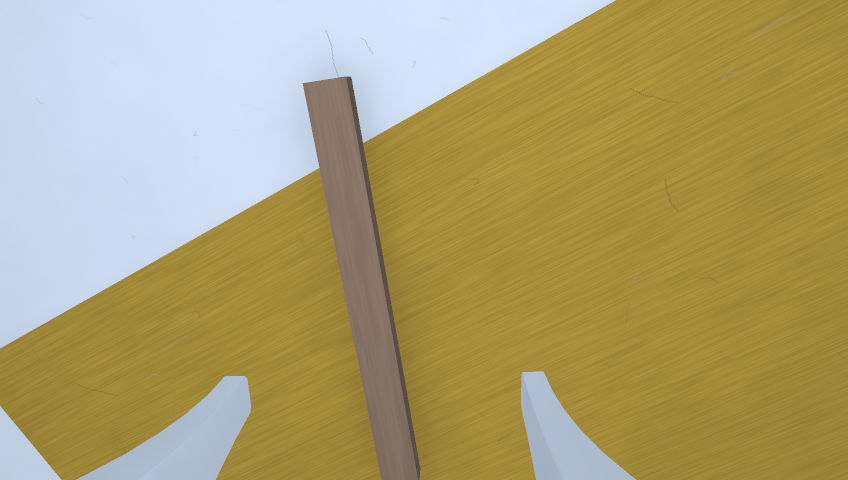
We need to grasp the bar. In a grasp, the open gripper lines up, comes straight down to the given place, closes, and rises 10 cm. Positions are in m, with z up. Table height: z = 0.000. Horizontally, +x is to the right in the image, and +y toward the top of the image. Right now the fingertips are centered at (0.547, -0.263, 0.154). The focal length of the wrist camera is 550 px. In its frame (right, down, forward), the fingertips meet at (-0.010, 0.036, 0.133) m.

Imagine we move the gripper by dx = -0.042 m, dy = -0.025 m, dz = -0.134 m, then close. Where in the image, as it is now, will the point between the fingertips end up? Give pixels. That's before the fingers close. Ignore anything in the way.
(329, 289)

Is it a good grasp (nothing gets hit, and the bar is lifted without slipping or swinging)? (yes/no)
no
